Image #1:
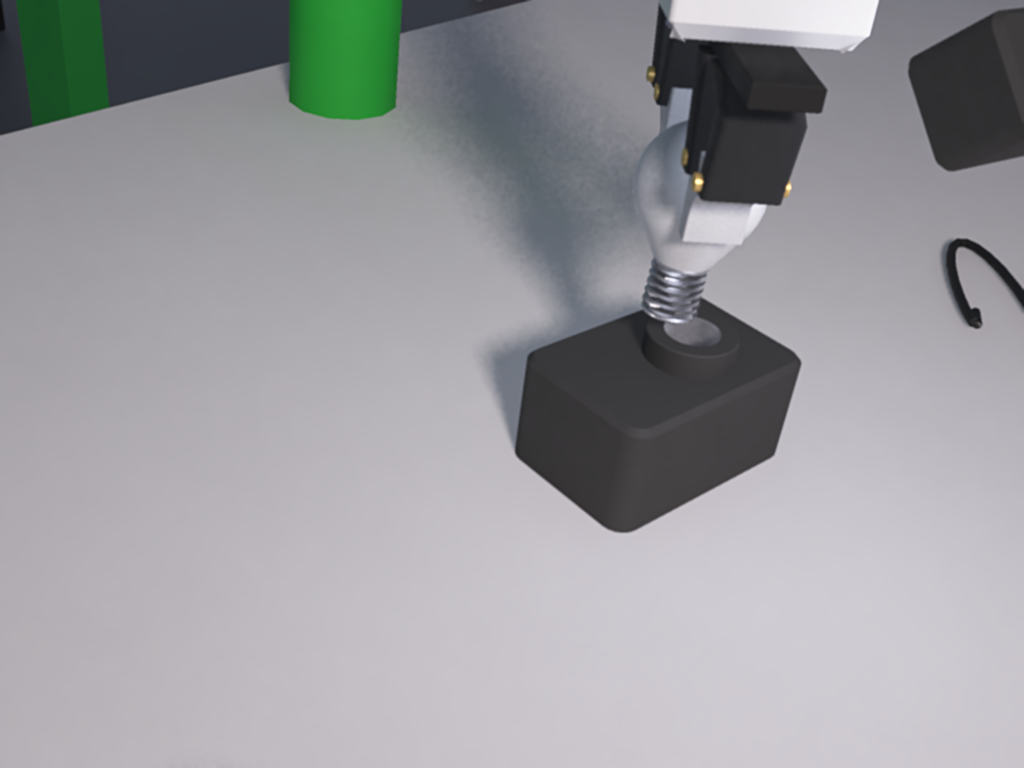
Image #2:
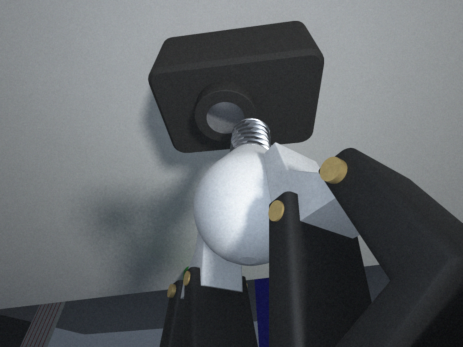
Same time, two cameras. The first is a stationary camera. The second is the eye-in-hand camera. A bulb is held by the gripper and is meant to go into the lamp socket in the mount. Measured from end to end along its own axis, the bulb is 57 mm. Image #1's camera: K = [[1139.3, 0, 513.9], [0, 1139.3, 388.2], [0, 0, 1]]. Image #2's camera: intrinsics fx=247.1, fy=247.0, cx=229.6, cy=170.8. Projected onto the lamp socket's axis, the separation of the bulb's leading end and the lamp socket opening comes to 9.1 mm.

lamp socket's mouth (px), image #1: (692, 330)
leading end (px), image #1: (668, 311)
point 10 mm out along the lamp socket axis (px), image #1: (699, 302)
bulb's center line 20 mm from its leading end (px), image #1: (684, 249)
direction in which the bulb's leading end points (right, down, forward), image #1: [-0.16, 0.84, 0.51]
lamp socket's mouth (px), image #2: (225, 118)
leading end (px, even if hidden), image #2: (250, 132)
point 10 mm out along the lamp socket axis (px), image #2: (225, 132)
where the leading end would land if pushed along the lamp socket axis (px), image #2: (249, 120)
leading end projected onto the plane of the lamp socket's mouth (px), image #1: (662, 337)

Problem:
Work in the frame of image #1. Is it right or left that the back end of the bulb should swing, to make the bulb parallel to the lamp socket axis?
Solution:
left

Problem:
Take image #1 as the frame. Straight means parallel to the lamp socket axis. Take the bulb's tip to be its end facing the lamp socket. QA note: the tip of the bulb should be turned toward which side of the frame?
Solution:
Right

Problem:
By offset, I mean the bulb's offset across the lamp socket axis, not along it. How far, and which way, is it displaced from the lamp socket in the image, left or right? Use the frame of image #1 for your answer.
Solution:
8.4 mm left

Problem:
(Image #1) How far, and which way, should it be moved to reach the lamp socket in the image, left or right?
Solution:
8.4 mm right

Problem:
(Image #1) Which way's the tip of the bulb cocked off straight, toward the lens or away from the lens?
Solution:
Toward

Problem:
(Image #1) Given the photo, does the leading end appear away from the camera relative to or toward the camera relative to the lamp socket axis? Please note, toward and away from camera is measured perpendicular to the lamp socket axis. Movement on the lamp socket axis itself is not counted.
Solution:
toward

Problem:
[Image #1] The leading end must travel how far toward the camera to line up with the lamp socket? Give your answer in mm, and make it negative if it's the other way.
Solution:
-7.5

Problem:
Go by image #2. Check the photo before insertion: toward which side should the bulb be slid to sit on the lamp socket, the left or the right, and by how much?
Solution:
The left, 11.2 mm

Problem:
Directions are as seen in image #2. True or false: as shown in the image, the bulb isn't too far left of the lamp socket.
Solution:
True
